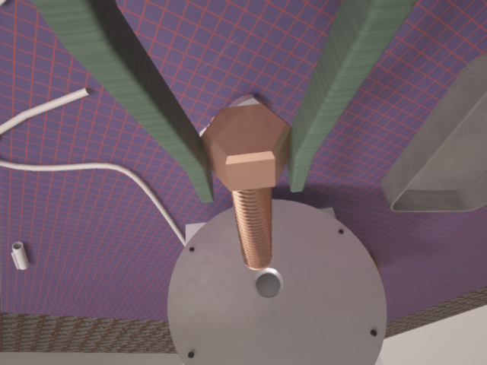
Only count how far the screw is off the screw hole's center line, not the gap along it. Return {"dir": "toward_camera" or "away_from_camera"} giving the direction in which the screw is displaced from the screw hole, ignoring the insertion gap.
{"dir": "toward_camera"}
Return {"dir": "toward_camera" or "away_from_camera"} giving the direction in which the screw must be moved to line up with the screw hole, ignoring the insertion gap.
{"dir": "away_from_camera"}
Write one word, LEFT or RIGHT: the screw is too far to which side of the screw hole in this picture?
LEFT
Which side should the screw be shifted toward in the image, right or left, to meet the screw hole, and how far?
Right, 6.8 mm
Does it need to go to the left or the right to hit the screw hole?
right
